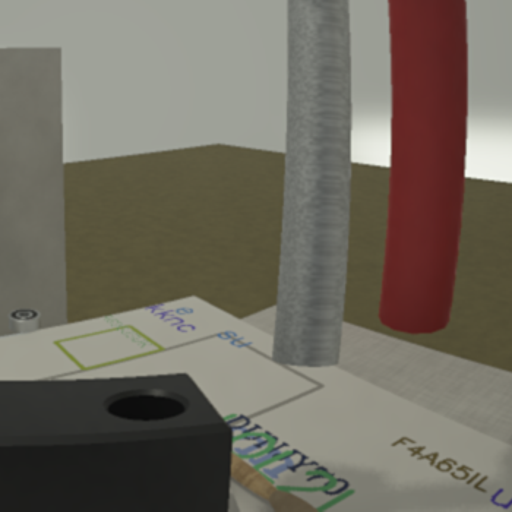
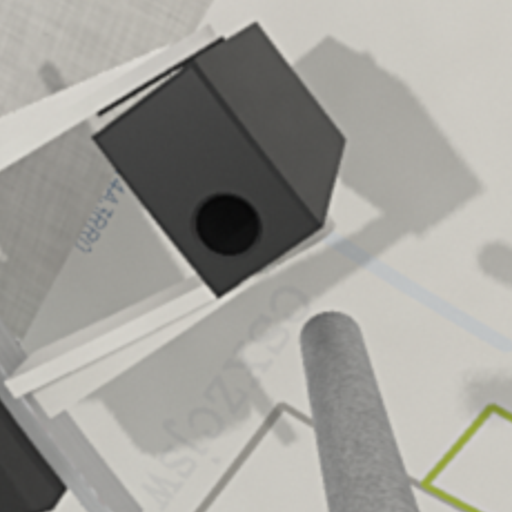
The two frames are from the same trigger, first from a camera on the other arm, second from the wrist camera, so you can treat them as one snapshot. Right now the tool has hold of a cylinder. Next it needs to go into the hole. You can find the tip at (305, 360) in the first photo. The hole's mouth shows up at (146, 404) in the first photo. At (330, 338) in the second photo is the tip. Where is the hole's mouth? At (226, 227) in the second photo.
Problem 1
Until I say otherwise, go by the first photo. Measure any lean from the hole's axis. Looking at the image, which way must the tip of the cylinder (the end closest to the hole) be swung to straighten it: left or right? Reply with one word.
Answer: right
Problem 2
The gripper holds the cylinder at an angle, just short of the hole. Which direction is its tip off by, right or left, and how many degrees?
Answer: Left, 4.0 degrees
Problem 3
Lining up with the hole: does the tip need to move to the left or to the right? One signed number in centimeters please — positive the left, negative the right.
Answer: 2.31
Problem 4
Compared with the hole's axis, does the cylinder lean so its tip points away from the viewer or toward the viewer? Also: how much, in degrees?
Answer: Toward, 8.6°
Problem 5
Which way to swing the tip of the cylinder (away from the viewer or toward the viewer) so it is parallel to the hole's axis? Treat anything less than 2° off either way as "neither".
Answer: Away
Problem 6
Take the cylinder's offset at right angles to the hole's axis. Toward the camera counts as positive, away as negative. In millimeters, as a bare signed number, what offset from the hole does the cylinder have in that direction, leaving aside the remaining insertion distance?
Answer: -10.5
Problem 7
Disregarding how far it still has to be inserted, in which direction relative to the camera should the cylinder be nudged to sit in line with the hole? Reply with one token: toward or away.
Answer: toward
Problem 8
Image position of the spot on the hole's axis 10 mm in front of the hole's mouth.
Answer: (146, 338)
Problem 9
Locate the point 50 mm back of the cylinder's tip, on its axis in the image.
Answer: (319, 45)
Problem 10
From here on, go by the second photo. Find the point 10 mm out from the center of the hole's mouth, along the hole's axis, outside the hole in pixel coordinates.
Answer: (215, 245)
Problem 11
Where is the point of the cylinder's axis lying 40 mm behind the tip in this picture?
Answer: (361, 464)
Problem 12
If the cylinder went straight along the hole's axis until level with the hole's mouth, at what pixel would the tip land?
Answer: (331, 331)
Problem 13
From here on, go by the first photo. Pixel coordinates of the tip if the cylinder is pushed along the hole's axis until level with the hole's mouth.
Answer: (304, 379)
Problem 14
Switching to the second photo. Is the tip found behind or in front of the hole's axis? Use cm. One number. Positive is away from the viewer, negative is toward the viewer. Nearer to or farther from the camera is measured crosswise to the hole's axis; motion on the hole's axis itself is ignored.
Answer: 1.18
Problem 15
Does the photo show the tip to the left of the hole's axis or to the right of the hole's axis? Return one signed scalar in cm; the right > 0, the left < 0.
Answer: 2.25
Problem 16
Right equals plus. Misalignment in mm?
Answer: 22.5 mm
